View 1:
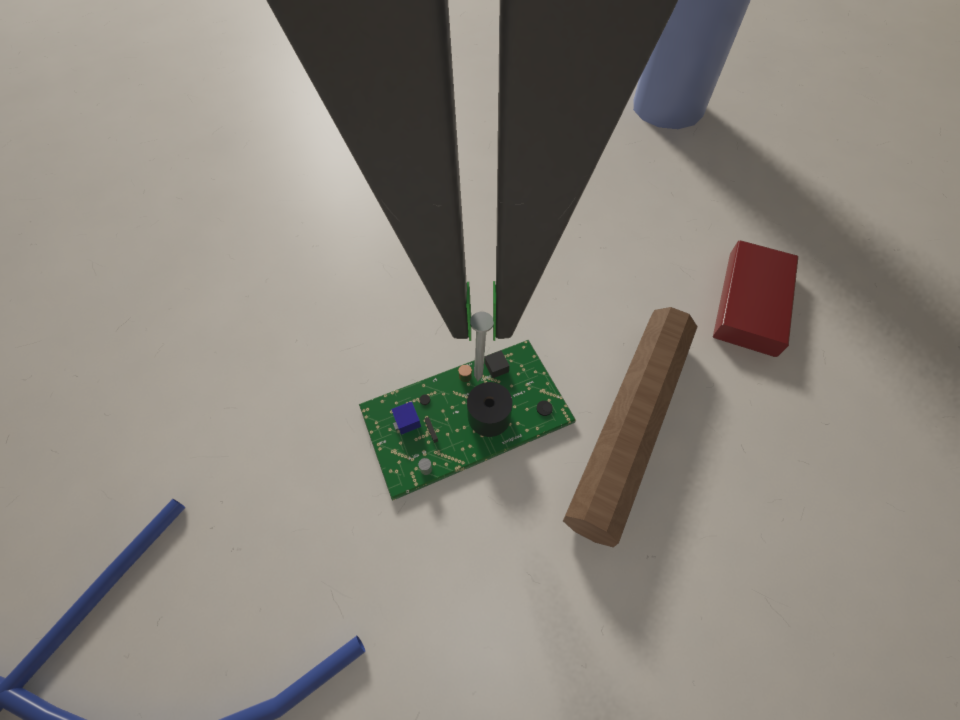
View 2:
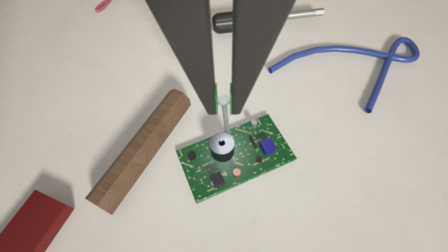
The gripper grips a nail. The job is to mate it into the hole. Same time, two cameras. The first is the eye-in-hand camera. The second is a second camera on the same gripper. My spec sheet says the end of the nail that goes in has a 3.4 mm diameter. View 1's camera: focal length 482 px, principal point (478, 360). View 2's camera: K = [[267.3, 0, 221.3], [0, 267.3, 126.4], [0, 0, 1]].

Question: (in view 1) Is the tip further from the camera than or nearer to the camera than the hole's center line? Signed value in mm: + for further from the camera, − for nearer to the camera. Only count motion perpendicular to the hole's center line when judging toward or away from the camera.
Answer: 1.3
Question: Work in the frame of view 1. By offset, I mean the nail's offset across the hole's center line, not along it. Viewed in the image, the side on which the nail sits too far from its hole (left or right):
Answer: Left
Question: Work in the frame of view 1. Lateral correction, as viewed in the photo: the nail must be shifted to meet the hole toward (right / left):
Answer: Right
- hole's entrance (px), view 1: (489, 402)
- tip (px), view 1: (477, 380)
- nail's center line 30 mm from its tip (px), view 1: (480, 338)
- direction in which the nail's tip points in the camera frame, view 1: [-0.03, 0.51, 0.86]
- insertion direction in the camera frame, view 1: [0.01, 0.51, 0.86]
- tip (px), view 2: (227, 133)
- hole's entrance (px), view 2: (221, 142)
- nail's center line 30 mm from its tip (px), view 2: (224, 109)
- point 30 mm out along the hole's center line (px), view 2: (220, 121)
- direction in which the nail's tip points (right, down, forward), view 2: [0.08, 0.52, 0.85]
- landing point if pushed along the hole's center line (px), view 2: (228, 144)
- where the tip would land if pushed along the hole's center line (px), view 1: (478, 399)
